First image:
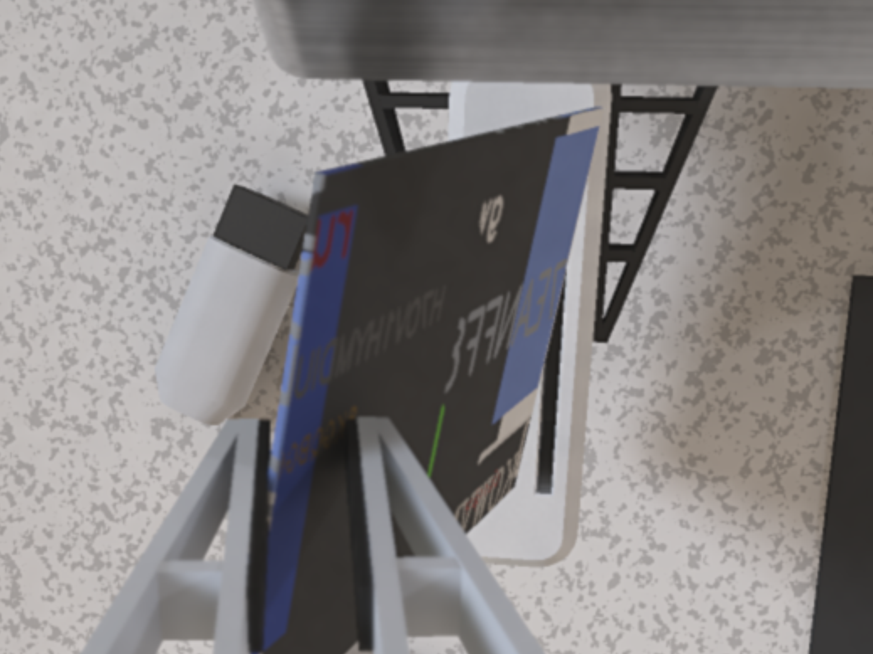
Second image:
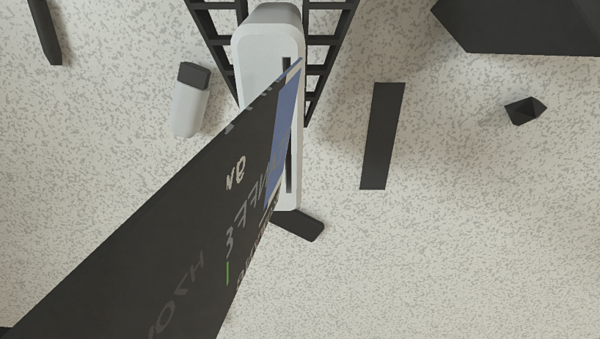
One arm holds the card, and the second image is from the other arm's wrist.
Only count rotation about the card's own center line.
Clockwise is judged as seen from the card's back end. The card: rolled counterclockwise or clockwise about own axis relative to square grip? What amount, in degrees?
Clockwise, 11°

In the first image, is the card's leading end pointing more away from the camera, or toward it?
Away

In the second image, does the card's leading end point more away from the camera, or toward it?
Away
